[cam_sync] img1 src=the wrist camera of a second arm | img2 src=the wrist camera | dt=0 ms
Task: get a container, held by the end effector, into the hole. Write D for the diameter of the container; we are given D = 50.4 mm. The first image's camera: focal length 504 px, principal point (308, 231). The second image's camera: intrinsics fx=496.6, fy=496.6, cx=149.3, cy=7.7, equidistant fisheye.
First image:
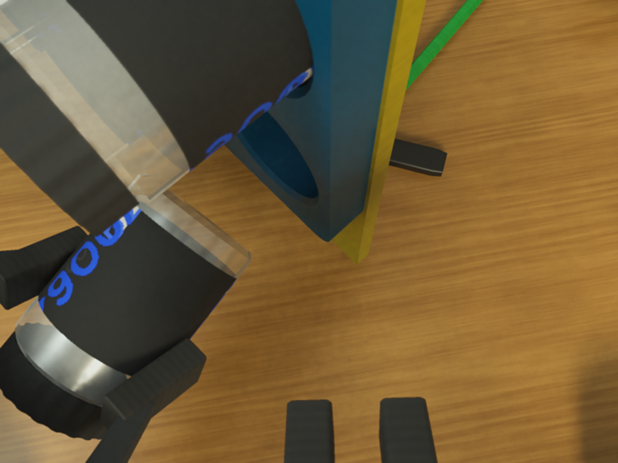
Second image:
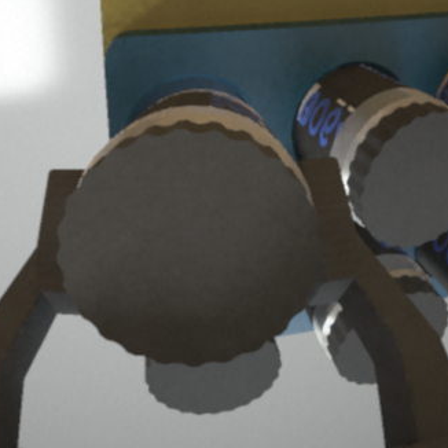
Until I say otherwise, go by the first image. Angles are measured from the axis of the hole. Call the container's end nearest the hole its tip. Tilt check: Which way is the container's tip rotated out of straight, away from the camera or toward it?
The tip is rotated 6° toward the camera.
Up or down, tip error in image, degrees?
Up 12°
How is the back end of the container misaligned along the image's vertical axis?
Tilted down
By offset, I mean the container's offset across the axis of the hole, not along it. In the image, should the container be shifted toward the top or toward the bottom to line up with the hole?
Toward the top
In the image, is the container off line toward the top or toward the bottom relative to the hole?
Toward the bottom
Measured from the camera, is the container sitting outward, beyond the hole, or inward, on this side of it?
Outward
